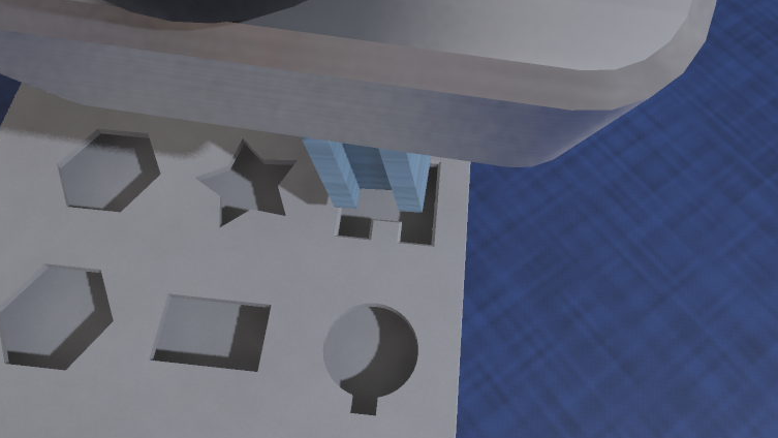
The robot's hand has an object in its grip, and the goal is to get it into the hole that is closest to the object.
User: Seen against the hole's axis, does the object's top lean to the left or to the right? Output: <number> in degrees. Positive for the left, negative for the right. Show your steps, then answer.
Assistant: Tip at (385, 173)
10 mm back along its center line: (380, 157)
If it were straight, that would be at (386, 158)
The difference has a component of 5.6 px to the left
At about 2.99 px/mm, that's 5.6 / 2.99 = 1.9 mm
Its top leans asin(1.9 / 10) = 11° that way, so its tip points to the right
Answer: +11

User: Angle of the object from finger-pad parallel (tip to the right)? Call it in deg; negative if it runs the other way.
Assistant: +11

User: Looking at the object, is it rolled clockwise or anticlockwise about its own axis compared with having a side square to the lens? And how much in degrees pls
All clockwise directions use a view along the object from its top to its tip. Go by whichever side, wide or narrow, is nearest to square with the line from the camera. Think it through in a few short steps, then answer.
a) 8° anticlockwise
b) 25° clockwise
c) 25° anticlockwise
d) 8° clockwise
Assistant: Across its tip, its midline runs from (347, 171) to (425, 175)
Square to the camera, that would run from (347, 186) to (423, 161)
So it's rolled about 25° clockwise
Answer: b

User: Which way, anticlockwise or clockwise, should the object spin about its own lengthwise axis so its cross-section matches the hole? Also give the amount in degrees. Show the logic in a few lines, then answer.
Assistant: Across its tip, its midline runs from (347, 171) to (425, 175)
Matched to the hole, that would run from (346, 173) to (425, 173)
So it's rolled about 3° clockwise
Answer: 3° anticlockwise

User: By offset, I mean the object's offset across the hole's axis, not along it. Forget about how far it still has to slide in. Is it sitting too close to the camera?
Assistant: No

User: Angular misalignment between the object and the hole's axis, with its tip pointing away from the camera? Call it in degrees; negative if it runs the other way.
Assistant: -3

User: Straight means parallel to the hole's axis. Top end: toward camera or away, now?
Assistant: away

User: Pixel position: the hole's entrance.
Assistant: (389, 197)

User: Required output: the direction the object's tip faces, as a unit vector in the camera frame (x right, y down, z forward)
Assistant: [0.16, 0.54, 0.83]

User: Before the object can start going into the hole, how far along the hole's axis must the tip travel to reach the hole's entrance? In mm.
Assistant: 15.5 mm

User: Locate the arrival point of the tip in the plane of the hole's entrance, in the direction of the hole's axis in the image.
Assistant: (385, 194)
